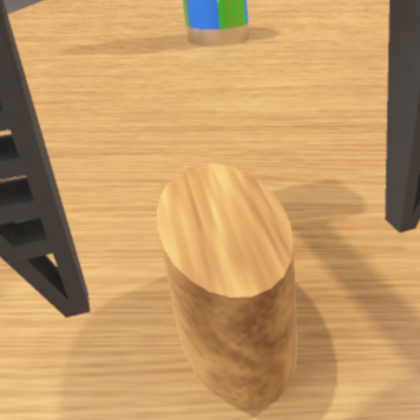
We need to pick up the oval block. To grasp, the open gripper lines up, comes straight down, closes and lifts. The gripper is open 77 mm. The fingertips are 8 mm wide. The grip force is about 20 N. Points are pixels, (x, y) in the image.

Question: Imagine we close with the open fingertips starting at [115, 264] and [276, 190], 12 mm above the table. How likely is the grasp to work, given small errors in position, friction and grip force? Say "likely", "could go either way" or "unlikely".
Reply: unlikely
